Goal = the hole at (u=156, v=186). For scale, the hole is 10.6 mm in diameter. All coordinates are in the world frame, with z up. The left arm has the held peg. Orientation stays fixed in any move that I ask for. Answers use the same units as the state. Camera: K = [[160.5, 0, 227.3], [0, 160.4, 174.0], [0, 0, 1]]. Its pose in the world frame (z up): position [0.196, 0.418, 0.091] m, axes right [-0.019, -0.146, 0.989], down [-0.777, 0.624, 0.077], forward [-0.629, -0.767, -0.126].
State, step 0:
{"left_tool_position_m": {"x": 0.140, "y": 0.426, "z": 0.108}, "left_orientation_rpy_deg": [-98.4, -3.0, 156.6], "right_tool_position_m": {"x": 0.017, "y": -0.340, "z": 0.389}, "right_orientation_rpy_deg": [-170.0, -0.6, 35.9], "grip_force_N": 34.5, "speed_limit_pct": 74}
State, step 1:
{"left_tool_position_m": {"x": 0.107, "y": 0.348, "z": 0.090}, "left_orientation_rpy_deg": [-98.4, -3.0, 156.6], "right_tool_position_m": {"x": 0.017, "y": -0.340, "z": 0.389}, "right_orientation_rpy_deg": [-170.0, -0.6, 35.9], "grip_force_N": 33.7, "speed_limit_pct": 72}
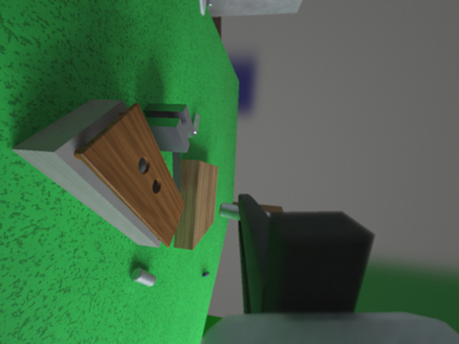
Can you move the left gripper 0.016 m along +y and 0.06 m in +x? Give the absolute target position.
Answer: {"x": 0.167, "y": 0.364, "z": 0.090}

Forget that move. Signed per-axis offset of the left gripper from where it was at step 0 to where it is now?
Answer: {"x": -0.033, "y": -0.078, "z": -0.018}

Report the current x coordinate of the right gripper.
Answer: 0.017
